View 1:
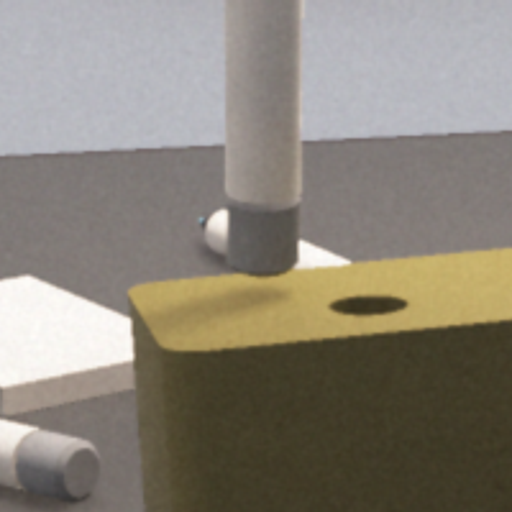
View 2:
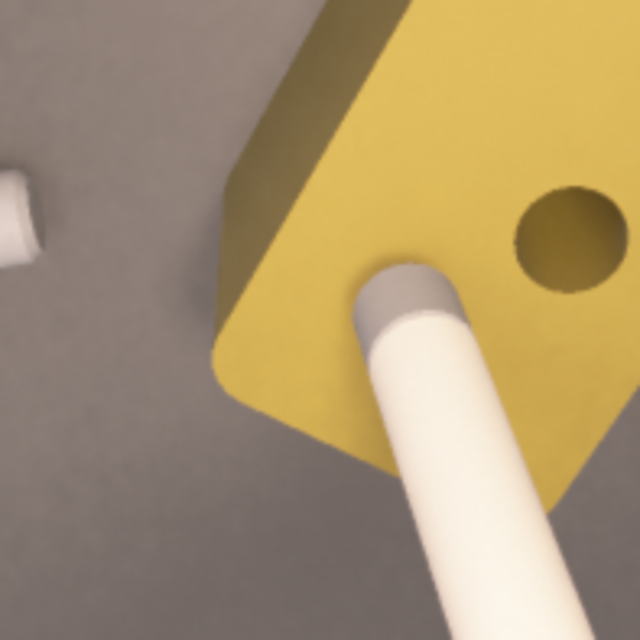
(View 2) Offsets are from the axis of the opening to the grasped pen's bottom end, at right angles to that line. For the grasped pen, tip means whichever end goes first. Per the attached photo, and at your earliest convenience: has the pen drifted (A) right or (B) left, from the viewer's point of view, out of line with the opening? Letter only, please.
B
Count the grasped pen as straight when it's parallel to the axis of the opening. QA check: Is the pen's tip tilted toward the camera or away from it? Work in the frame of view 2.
The tip is tilted 5° toward the camera.
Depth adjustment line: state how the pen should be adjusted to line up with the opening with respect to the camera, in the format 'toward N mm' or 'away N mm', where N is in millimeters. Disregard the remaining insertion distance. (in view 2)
toward 1.8 mm
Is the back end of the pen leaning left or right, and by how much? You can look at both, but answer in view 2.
Right, 7°
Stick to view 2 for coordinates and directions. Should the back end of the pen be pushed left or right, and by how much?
Left, 7°
